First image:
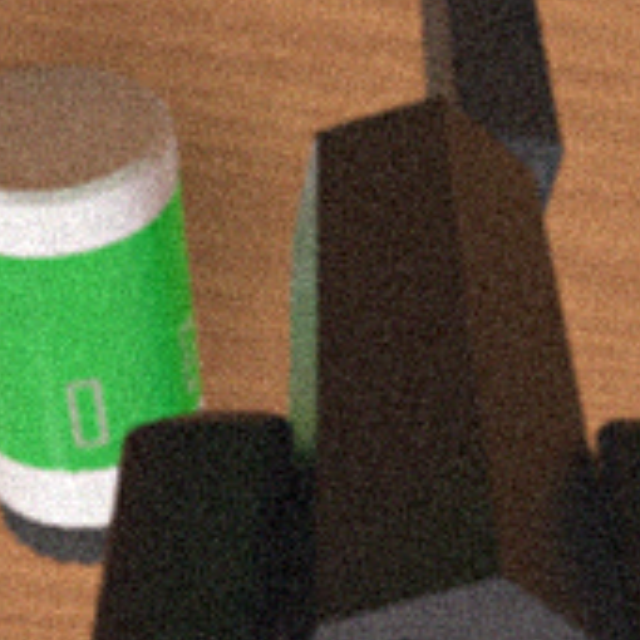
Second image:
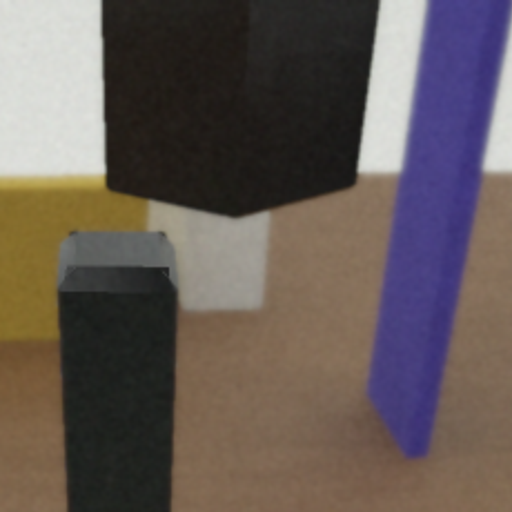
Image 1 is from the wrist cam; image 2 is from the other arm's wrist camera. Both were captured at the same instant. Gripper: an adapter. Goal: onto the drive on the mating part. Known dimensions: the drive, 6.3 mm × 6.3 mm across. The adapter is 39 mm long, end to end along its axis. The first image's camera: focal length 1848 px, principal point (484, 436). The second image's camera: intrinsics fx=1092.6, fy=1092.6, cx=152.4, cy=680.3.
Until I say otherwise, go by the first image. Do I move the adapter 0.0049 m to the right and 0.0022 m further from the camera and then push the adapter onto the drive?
Yes. It's already straight, so go ahead.
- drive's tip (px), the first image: (499, 191)
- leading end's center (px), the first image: (412, 204)
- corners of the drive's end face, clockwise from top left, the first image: (466, 142), (556, 160), (531, 238), (444, 221)
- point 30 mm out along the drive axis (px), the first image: (542, 533)
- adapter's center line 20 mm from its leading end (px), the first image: (430, 419)
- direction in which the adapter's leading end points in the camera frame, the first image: [-0.07, -0.59, 0.80]
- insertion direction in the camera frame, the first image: [-0.06, -0.61, 0.79]
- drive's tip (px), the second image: (117, 248)
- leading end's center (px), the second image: (224, 164)
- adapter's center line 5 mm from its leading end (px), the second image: (230, 53)
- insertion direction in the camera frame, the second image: [-0.02, 0.72, 0.70]
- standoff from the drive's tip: 0.0045 m
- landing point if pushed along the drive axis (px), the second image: (219, 253)
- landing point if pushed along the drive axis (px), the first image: (410, 164)
